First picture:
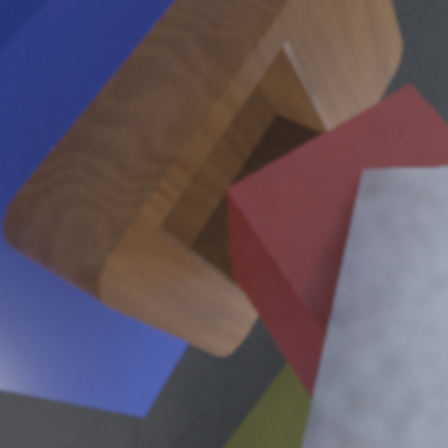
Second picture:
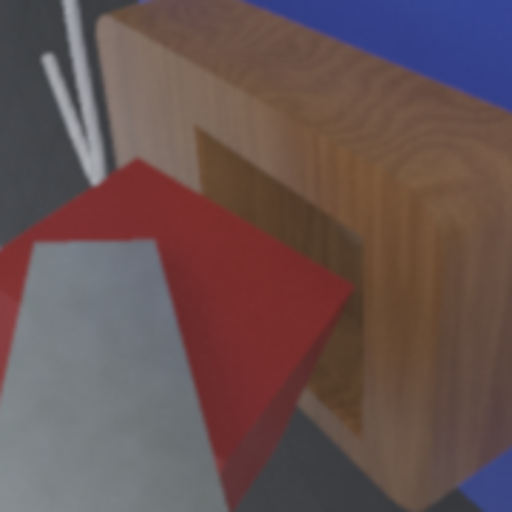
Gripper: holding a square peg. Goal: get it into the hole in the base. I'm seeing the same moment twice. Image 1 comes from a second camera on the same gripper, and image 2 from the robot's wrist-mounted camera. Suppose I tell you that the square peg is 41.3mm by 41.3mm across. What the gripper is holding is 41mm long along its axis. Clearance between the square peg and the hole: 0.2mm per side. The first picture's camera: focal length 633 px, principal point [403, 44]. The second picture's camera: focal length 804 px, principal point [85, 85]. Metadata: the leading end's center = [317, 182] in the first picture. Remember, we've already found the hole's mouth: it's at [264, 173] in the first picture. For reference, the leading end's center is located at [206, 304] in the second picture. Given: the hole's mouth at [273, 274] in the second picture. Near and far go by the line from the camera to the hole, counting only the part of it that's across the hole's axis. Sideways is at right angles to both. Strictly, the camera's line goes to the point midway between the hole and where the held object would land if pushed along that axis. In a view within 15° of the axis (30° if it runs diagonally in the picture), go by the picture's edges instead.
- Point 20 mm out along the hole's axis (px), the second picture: [180, 322]
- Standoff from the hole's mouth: 13.1 mm
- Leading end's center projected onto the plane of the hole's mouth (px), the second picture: [265, 274]
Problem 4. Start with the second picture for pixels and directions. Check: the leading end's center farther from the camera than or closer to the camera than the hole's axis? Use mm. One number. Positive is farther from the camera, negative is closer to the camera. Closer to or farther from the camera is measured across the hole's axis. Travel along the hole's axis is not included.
+3.0
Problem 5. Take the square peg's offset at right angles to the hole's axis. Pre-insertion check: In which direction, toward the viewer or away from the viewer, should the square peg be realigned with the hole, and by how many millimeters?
Toward the viewer, 3.0 mm
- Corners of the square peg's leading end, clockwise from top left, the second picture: [137, 156], [354, 286], [274, 451], [94, 318]
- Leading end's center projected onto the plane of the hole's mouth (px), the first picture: [267, 160]
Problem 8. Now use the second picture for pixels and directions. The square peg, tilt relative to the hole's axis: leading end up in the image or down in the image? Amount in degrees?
Up, 12°
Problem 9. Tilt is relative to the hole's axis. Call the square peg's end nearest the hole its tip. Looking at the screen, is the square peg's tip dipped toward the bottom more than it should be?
No
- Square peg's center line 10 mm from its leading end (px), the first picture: [345, 219]
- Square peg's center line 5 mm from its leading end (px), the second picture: [191, 319]
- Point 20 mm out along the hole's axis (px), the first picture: [341, 208]
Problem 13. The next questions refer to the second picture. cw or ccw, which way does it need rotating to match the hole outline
ccw
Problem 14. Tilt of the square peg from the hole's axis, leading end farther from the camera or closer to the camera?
Farther
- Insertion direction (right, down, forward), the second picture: [0.88, -0.33, 0.35]
